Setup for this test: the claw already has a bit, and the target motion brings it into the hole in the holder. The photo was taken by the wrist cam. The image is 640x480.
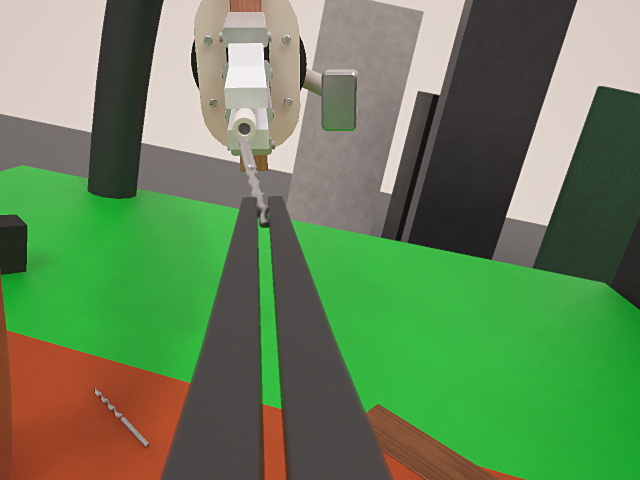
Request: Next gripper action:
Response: Swing the bit's rear end 6° left, pivoting on its leading end. Shift the bit 1.0 mm up in the image. Then slide it straight in.
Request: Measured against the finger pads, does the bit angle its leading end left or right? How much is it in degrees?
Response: Left, 6°
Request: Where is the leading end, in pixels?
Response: (243, 141)
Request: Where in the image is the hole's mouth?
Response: (244, 129)
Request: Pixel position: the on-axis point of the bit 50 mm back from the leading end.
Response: (261, 205)
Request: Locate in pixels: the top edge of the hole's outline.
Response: (244, 123)
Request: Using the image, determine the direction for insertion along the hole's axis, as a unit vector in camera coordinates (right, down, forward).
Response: [-0.11, -0.44, 0.89]
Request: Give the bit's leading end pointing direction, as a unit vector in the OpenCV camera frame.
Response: [-0.21, -0.46, 0.86]
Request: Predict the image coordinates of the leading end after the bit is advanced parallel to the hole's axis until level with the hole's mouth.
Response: (243, 132)
